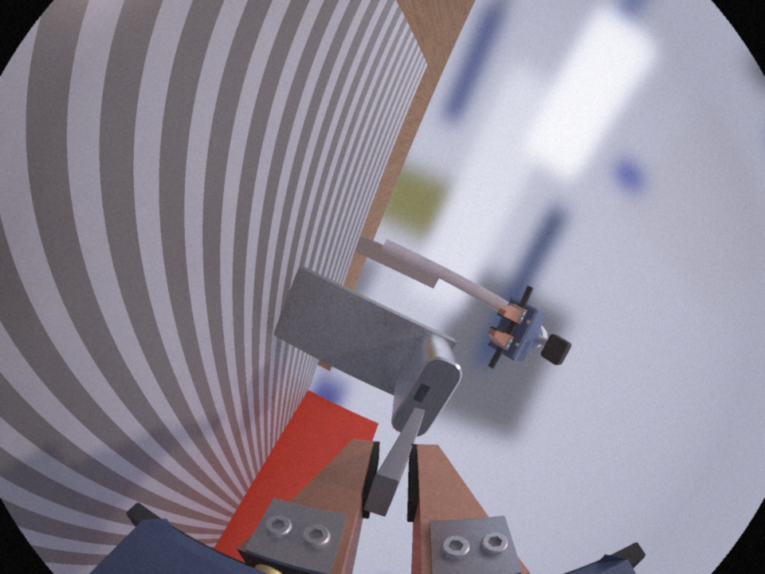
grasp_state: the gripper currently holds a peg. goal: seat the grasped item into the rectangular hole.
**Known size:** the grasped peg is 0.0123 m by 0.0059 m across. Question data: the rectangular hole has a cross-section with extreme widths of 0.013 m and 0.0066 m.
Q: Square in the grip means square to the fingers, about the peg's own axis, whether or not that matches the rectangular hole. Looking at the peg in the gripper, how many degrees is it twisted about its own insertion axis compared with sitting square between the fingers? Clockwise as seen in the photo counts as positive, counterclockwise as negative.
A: 11.4°
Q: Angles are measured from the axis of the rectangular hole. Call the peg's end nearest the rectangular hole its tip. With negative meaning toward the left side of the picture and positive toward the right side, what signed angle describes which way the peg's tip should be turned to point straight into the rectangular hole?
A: -6.1°
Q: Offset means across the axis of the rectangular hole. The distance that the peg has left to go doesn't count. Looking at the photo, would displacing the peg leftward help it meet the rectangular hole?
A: No
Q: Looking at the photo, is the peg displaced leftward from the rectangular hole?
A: Yes
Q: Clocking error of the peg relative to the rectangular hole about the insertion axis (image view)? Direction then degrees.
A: CCW 12.6 deg
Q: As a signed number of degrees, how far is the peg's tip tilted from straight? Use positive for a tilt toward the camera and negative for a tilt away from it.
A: -19.3°
